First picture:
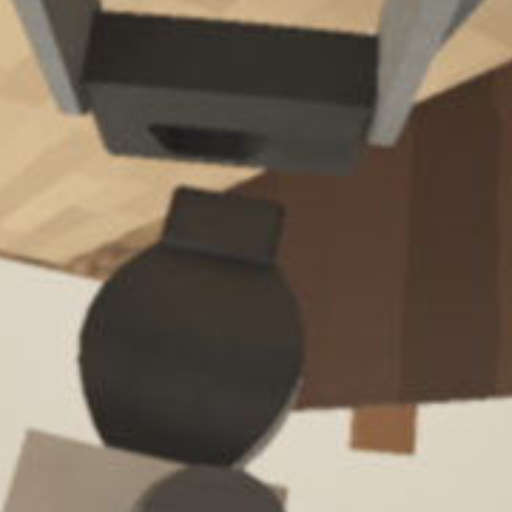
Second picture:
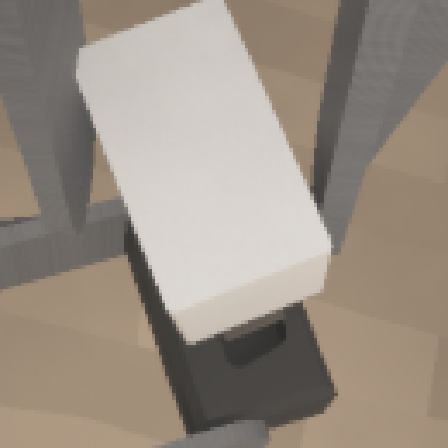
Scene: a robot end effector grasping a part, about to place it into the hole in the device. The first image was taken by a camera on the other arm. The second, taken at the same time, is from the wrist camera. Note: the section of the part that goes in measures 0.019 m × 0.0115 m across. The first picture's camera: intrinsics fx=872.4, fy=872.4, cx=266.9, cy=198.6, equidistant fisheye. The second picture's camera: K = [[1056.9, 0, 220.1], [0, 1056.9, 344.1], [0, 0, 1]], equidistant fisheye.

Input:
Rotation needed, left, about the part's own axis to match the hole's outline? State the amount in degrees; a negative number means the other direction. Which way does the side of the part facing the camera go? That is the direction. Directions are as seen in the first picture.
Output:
-3
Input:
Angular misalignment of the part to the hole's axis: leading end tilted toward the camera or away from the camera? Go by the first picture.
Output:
Away
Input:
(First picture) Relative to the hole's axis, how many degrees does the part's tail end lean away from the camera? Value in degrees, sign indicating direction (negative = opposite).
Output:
-13
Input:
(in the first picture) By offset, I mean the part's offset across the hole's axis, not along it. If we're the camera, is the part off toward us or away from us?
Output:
toward us
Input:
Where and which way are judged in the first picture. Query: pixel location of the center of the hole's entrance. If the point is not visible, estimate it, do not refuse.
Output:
x=208, y=143
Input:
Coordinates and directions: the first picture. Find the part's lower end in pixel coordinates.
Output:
x=230, y=210
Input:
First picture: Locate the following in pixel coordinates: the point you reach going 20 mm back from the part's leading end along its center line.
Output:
x=202, y=316
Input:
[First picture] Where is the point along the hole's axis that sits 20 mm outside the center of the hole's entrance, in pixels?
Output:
x=196, y=251
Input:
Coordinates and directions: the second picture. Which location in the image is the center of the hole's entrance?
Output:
x=245, y=313
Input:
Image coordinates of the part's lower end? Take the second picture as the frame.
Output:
x=224, y=269
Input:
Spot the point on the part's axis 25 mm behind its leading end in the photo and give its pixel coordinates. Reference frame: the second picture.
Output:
x=217, y=237
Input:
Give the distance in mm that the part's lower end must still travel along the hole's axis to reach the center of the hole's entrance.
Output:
13.5 mm
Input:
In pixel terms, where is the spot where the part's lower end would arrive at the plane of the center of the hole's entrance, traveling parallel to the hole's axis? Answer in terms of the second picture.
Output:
x=216, y=295
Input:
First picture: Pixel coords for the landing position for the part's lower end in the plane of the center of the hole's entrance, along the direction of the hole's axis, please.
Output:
x=238, y=136
